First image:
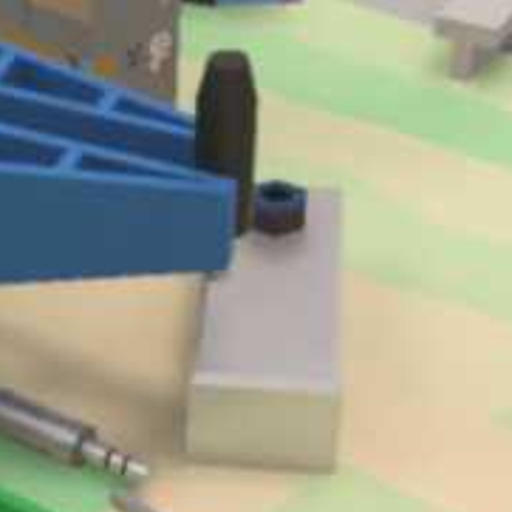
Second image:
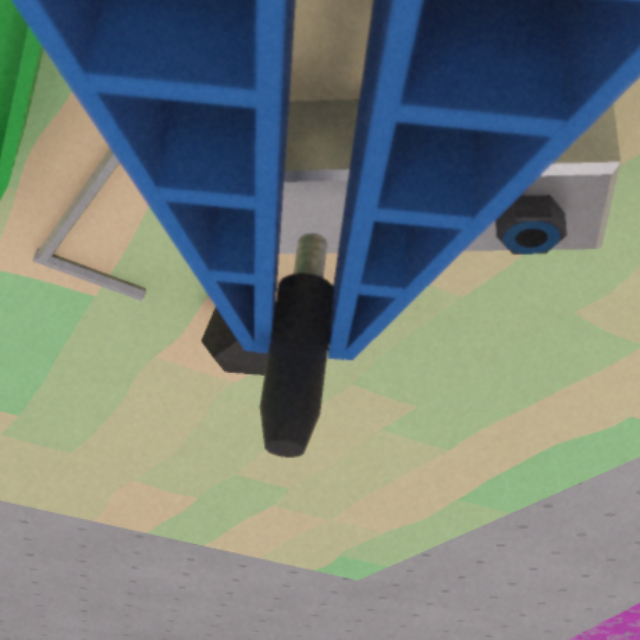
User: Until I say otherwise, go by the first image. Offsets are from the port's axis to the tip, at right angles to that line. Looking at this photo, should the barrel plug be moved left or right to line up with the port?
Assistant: It should be moved right.
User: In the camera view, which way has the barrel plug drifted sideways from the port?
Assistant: To the left
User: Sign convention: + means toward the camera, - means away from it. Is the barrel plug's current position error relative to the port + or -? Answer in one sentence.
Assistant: The error is +.
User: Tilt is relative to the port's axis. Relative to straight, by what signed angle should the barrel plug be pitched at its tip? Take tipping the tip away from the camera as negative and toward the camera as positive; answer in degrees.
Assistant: +2°
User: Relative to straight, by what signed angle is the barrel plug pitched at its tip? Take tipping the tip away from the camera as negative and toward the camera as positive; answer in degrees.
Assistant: -2°
